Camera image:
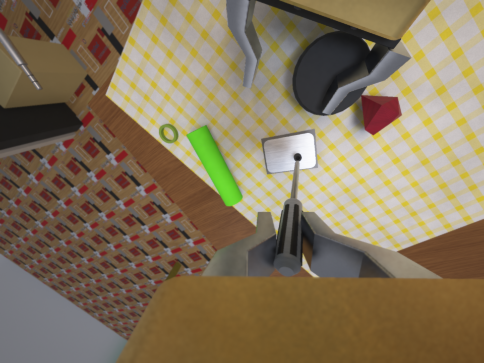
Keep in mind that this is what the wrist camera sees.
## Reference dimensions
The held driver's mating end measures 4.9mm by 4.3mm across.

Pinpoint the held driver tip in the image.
(297, 162)
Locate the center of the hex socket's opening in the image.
(297, 158)
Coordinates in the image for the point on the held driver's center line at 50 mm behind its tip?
(294, 186)
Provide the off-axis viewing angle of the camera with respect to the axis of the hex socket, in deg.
11.7 degrees
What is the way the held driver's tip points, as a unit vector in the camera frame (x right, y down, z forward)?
[0.28, -0.48, 0.83]
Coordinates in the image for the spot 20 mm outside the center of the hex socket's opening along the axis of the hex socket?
(298, 161)
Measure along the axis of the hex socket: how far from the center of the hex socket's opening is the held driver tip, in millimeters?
Hard to tell from nearly end-on: roughly 14 to 38 mm. A look from the side would settle it.
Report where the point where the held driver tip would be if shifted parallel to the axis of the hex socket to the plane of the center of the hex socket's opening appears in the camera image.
(296, 157)
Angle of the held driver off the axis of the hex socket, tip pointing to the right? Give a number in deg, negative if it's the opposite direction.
3.3
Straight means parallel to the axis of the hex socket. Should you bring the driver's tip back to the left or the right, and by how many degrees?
The left, 3.3°
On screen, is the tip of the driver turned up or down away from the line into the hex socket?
up
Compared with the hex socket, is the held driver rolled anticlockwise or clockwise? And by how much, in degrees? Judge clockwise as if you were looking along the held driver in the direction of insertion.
Can't tell exactly from this view: probably between 54.0 degrees clockwise and 2.0 degrees anticlockwise. I'd look again from closer, or from another side.
